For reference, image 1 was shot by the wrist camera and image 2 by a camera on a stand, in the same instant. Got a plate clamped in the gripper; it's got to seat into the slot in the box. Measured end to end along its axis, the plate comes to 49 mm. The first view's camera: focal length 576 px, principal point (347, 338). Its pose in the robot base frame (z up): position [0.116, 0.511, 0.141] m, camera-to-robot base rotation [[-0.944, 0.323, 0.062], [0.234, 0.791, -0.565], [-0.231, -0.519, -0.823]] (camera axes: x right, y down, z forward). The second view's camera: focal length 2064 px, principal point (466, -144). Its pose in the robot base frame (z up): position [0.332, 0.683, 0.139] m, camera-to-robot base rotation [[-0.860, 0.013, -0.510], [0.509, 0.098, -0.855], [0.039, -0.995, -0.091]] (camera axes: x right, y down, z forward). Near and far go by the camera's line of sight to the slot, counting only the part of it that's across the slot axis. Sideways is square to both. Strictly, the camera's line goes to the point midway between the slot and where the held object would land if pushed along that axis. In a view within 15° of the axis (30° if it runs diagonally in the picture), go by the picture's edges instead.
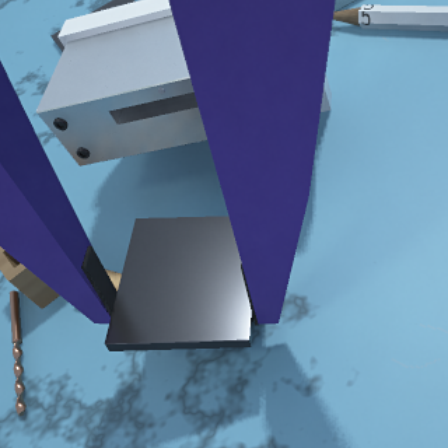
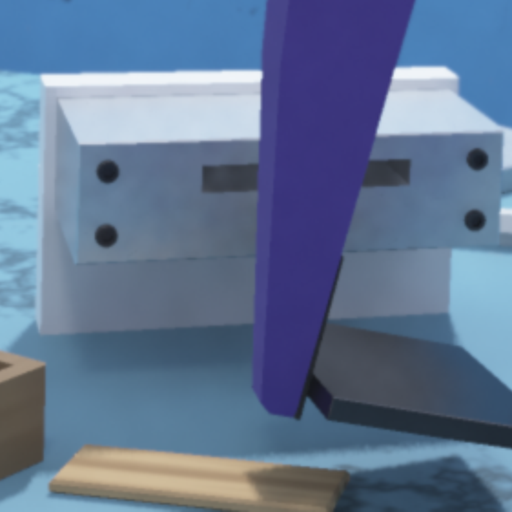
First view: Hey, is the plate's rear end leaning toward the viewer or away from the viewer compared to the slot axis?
toward

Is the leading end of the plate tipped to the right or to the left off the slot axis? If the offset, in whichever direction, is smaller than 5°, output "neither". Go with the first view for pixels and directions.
neither

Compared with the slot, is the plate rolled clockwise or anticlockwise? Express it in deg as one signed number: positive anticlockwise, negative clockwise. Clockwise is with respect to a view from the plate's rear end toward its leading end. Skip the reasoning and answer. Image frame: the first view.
-13.4

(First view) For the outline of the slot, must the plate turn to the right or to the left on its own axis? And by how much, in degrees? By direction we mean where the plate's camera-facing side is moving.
13.4° left

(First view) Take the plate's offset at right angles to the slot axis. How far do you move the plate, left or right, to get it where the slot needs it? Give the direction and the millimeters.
16.0 mm left

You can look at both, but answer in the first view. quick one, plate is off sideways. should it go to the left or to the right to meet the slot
to the left

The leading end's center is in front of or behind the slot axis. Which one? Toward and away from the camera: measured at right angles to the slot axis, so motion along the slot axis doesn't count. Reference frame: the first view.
behind

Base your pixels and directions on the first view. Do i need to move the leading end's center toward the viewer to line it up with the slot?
yes
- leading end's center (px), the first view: (198, 220)
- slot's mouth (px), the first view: (170, 105)
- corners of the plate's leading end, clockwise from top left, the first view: (135, 217), (258, 214), (260, 223), (139, 226)
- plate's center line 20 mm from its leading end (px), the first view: (191, 267)
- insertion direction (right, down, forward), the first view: [0.00, -0.85, 0.53]
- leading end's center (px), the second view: (359, 338)
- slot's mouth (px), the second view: (307, 175)
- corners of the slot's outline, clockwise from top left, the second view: (202, 165), (410, 158), (409, 185), (201, 193)
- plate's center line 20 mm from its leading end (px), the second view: (392, 372)
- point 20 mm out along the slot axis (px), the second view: (331, 202)
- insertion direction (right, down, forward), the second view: [-0.29, -0.10, 0.95]
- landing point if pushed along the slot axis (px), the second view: (322, 288)
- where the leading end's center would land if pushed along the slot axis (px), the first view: (210, 157)

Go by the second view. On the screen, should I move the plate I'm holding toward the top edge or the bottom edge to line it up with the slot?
top

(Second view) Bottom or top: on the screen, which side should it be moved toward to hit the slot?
top
